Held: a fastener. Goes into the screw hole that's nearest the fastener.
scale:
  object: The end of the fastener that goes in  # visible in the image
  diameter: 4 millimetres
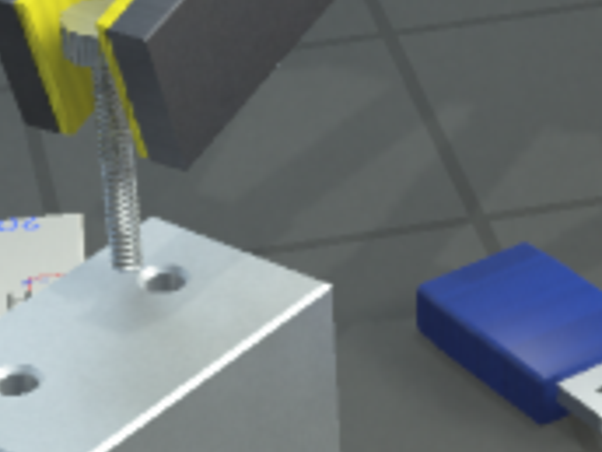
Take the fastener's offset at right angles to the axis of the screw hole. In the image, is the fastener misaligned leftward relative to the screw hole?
Yes
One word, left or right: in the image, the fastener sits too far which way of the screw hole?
left
